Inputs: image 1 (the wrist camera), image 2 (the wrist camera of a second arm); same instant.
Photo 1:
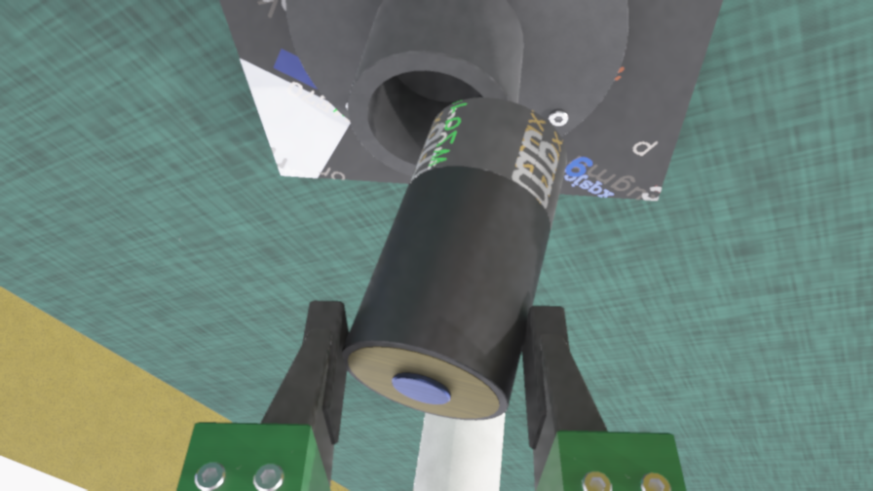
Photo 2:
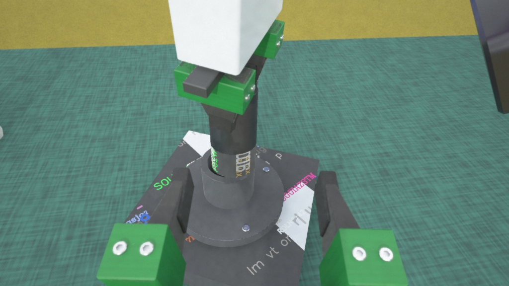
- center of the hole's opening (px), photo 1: (430, 123)
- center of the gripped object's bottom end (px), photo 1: (497, 149)
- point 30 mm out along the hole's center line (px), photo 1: (412, 205)
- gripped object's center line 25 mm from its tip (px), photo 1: (470, 233)
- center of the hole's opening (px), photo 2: (228, 161)
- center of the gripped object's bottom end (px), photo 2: (233, 164)
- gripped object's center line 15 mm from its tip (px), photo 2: (233, 147)
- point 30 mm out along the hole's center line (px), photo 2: (227, 135)
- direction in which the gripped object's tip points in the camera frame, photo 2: [-0.02, 0.84, 0.55]
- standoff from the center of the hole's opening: 20.8 mm
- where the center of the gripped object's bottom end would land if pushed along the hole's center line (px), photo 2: (233, 181)
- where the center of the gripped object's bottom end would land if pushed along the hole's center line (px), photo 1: (504, 92)
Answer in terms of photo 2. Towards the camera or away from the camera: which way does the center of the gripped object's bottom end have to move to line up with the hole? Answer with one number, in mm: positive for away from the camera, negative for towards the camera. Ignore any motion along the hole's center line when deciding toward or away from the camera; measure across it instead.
22.8
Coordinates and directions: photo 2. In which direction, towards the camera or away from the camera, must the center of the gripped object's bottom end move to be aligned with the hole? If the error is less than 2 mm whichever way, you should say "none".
away
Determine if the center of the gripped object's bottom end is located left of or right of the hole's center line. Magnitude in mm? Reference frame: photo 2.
4.6 mm right
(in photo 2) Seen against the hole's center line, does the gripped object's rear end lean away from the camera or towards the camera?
away
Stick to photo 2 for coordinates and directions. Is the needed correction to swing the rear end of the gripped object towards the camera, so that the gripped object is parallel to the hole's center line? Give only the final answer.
yes
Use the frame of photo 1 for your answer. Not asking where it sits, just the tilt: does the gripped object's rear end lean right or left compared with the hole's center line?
left
